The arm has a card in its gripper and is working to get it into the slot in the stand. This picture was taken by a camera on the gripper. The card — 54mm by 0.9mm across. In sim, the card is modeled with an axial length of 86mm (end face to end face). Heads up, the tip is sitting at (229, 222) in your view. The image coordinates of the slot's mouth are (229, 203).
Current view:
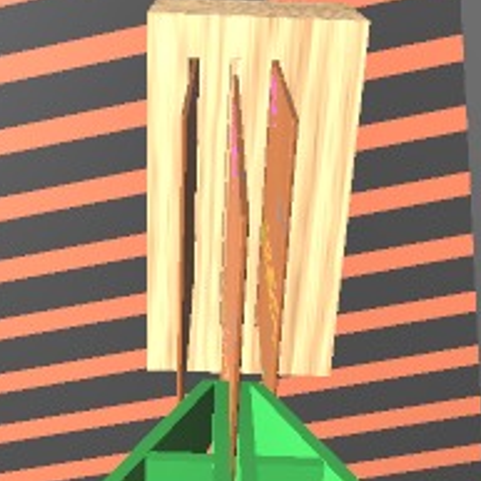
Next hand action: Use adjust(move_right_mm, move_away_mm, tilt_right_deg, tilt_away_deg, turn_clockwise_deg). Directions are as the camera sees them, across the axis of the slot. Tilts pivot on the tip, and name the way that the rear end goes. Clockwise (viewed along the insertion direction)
adjust(0.2, -0.4, 0, 0, 0)
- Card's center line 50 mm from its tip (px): (230, 324)
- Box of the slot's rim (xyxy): [219, 62, 241, 324]
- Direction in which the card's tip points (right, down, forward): [0.02, -0.51, 0.86]
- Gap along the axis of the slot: 11.9 mm
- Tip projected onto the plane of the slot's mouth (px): (228, 205)
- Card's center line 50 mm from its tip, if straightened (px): (230, 324)
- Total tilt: 0°
